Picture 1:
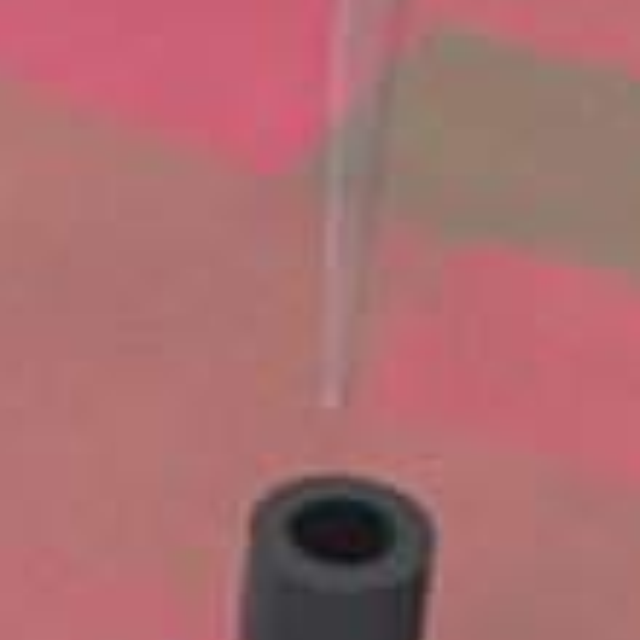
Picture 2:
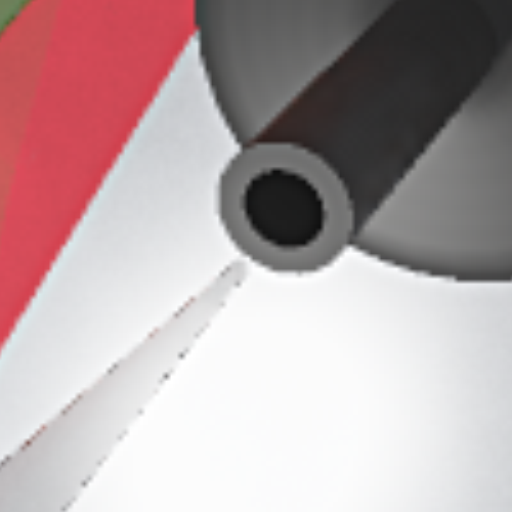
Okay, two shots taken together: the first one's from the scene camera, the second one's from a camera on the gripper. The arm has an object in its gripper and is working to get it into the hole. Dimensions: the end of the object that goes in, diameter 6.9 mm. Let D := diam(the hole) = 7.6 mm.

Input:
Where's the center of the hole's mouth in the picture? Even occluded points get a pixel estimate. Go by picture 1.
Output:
[342, 531]

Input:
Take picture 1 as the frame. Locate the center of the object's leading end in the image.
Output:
[337, 408]

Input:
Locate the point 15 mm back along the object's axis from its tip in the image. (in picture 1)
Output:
[353, 220]

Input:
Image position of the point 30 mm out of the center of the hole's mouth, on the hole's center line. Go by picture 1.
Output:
[385, 170]

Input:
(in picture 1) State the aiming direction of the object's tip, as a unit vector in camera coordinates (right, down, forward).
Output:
[0.04, 0.76, 0.65]

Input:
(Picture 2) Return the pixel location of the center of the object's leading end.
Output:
[242, 266]

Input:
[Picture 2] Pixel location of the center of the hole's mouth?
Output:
[283, 209]

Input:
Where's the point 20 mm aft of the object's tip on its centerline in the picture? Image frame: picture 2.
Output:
[144, 370]

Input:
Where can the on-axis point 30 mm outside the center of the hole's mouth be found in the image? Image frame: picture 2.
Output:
[155, 348]

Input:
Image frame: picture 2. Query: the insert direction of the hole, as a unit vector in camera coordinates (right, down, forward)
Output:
[0.49, -0.26, 0.83]

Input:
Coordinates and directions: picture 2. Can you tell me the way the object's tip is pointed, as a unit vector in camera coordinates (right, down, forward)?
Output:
[0.52, -0.28, 0.80]

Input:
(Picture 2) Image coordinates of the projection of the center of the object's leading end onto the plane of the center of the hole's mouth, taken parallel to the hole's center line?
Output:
[282, 222]

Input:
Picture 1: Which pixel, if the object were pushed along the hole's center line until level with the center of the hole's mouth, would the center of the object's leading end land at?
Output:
[323, 527]

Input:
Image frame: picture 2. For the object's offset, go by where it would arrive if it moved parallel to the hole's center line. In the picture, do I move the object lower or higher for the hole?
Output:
Move it higher in the picture.

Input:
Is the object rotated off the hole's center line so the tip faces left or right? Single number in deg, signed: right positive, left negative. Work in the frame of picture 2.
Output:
2.0

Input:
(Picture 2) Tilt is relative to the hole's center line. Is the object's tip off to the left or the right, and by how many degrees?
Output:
The right, 2.0°

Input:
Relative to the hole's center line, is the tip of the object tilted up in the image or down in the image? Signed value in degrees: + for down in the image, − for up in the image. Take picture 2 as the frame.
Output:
-1.9

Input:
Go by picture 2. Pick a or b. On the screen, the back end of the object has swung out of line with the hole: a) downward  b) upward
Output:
a
